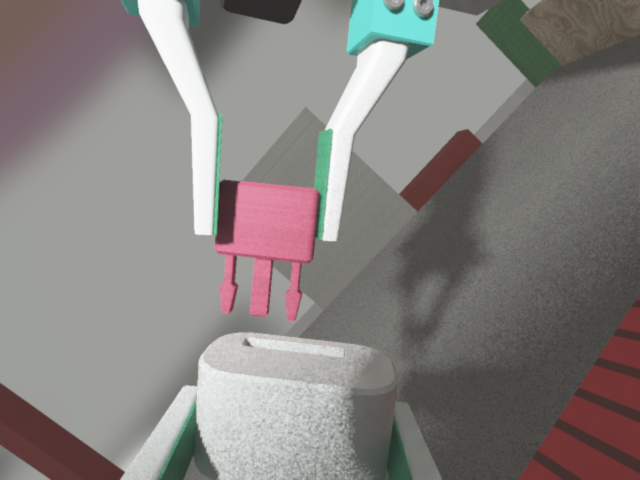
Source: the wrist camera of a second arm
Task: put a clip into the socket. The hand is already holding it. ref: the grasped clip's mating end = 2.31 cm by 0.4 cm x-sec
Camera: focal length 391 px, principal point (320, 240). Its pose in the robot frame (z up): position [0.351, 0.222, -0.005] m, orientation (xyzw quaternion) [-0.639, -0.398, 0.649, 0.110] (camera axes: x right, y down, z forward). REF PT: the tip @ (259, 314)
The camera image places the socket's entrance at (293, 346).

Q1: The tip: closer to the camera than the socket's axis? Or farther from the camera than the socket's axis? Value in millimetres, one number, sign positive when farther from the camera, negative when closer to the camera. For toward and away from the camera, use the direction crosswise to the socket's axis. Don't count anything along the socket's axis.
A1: +20

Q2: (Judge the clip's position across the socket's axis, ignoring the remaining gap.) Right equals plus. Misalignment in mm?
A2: -9 mm

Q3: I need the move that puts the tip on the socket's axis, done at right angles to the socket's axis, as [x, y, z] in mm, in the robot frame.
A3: [16.7, 11.7, -8.2]

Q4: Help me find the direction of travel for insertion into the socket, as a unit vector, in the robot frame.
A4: [0.24, -0.77, -0.60]

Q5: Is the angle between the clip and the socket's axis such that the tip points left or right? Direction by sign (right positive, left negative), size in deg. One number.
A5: 0

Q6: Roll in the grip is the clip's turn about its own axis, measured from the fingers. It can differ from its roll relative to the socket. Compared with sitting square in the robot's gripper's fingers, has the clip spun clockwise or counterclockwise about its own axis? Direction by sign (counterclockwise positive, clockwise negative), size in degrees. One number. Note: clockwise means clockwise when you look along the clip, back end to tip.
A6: -18

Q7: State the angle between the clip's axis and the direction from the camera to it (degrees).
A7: 72 degrees

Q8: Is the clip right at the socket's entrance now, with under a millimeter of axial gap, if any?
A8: yes

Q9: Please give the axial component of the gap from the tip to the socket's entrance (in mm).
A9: 0 mm

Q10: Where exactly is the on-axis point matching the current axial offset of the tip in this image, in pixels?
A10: (293, 345)

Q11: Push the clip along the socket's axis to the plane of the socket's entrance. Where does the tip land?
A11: (259, 315)

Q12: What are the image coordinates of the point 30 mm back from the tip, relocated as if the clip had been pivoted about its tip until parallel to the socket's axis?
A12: (267, 209)
